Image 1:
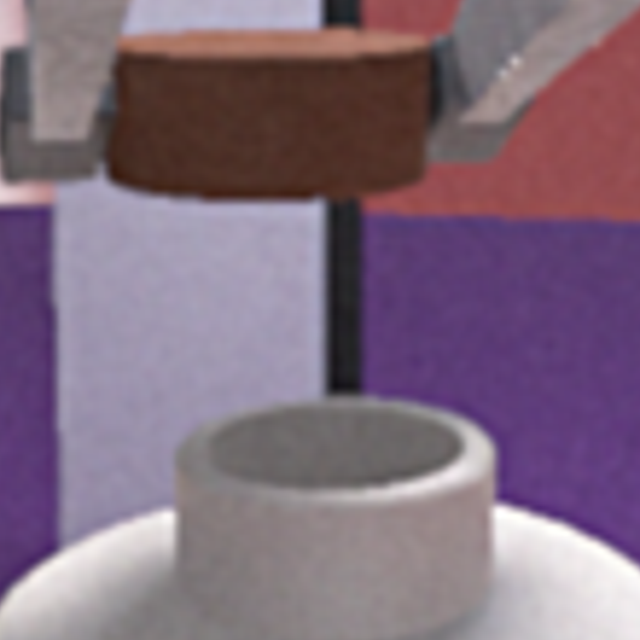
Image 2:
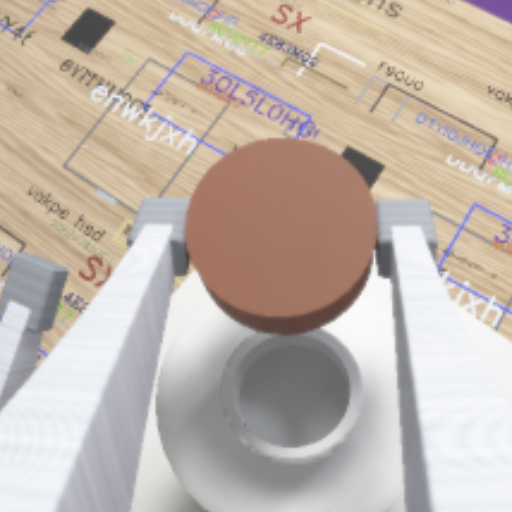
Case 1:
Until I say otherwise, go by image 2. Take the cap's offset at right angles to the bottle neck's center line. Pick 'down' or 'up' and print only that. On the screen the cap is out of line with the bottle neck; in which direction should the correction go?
down
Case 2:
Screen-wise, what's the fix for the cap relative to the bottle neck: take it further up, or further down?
Take it further down on the screen.
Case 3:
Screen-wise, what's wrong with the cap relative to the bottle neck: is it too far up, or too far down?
It's too far up on the screen.
